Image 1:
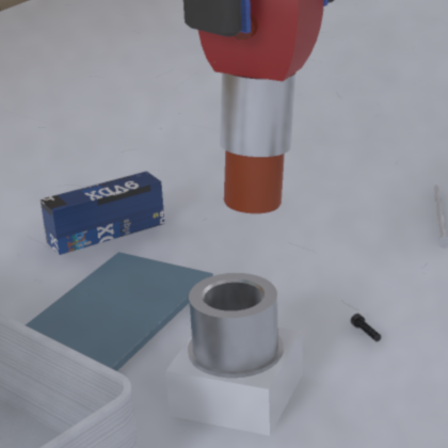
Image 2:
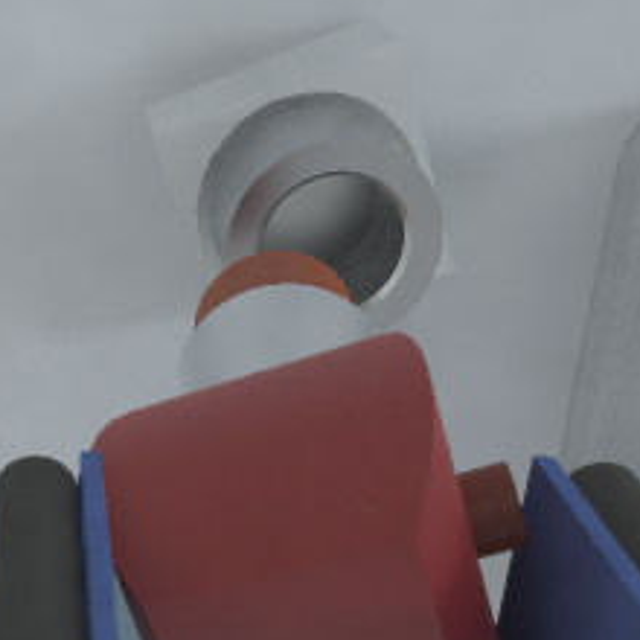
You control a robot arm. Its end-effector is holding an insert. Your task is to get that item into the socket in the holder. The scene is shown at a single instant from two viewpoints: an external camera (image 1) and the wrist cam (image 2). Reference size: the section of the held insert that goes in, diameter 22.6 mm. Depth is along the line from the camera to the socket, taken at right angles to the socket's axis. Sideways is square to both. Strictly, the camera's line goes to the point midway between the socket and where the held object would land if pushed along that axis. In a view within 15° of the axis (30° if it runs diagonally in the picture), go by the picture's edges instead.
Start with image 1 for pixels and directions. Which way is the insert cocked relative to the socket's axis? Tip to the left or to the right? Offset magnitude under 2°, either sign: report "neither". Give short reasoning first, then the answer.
Tip at [252, 203]
50 mm back along its center line: [258, 77]
If it were straight, that would be at [248, 79]
The difference has a component of 10.5 px to the right
At about 2.72 px/mm, that's 10.5 / 2.72 = 3.9 mm
Its tail end leans asin(3.9 / 50) = 4° that way, so its tip points to the left
So: left
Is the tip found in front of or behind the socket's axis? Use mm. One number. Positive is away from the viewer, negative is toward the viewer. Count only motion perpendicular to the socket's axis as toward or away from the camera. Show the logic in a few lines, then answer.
Image 1: tip at [252, 203], socket at [233, 294]
Image 2: tip at [273, 324], socket at [333, 247]
Let g be the gap along the axis, d the offset away from image 1's camera, and s the offset to the right in image 1
s ≈ 9.1 mm
In image 1 it looks 35.2 mm out along the axis: 0.86 g + 0.51 d - 0.01 s = 35.2
In image 2 it looks -12.4 mm across the axis (right is positive): -0.99 d - 0.13 s = -12.4
Solving: g = 34.3 mm, d = 11.3 mm
So: 11.3
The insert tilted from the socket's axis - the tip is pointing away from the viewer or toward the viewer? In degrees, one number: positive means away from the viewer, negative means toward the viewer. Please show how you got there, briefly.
Tip at [252, 203]
50 mm back along its center line: [258, 77]
If it were straight, that would be at [248, 79]
The difference has a component of 3.1 px away from the viewer
At about 0.89 px/mm, that's 3.1 / 0.89 = 3.5 mm
Its tail end leans asin(3.5 / 50) = 4° that way, so its tip points toward the viewer
So: -4
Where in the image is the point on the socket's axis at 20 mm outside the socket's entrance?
[231, 250]
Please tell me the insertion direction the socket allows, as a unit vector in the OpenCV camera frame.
[0.01, 0.86, 0.51]
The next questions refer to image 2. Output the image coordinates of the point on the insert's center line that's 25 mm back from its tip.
[281, 388]
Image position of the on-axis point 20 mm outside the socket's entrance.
[357, 286]
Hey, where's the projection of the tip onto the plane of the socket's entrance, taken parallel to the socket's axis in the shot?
[243, 253]
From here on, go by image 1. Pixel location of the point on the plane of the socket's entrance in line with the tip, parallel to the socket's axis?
[255, 279]
